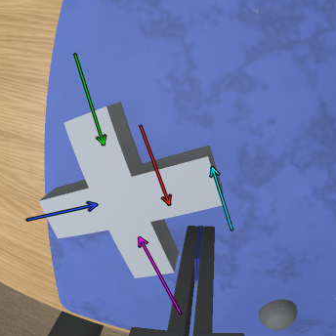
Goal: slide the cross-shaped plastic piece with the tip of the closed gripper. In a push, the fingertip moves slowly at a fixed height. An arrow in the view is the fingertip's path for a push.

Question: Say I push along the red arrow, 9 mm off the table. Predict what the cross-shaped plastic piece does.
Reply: It slides, and turns clockwise by about 30° (seen from above).
